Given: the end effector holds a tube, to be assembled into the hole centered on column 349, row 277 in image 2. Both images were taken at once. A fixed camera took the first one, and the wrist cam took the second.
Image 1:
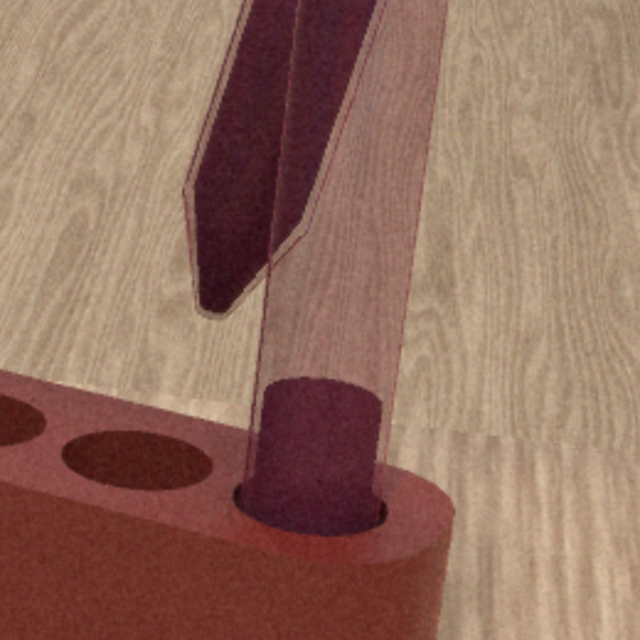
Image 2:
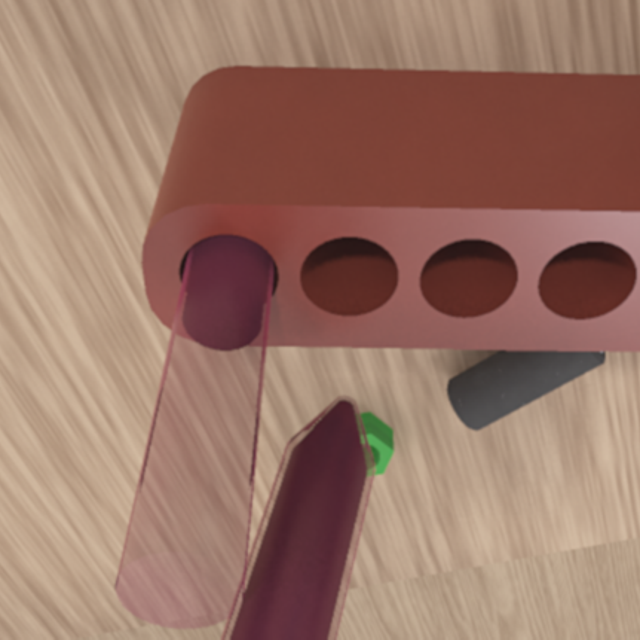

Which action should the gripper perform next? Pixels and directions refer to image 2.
Tilt the tube's back end 11.8° right, pivoting on its tip. Move the tube 0.8 mm right and 17.8 mm to the near side. Then push it straight in.
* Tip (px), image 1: (210, 313)
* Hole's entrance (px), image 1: (137, 459)
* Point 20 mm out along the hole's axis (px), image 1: (154, 288)
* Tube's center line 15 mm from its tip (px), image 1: (250, 194)
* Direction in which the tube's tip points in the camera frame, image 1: [-0.26, 0.86, 0.45]
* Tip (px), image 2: (346, 403)
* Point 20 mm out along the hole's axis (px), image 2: (350, 356)
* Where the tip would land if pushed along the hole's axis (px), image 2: (345, 356)
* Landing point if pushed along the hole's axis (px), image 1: (200, 410)
